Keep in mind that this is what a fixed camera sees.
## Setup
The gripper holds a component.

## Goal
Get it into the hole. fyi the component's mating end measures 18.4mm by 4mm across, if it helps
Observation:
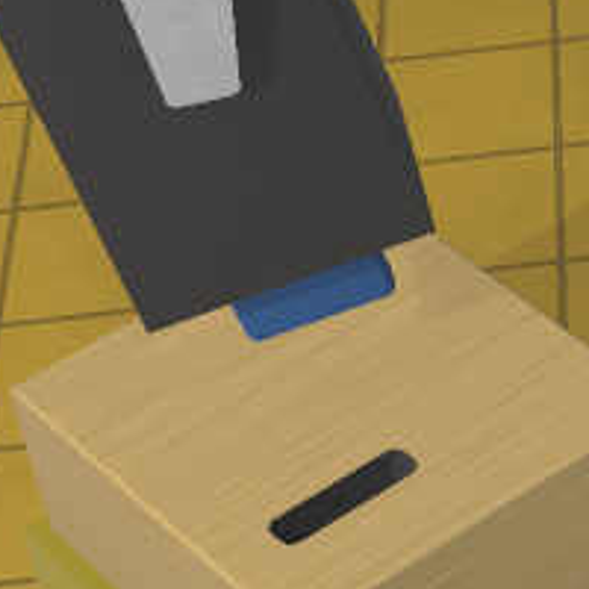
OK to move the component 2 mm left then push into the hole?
Not yet. Swing the component's rear end 9° right and 7° away from the camera, pivoting on its leading end. Turn it 27° counterclockwise, as seen from its rear end. Then make that move, and push it straight in.

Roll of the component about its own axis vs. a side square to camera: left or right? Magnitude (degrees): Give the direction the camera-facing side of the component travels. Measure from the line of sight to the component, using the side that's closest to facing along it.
9° left
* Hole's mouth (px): [343, 496]
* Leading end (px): [321, 307]
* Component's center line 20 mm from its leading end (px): [266, 193]
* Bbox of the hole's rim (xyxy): [262, 444, 423, 549]
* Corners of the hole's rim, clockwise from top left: [262, 526], [396, 444], [423, 466], [289, 549]
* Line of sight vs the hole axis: 49°
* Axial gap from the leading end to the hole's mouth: 29 mm
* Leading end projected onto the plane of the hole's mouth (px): [363, 491]
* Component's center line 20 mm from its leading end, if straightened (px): [291, 172]
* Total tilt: 12°
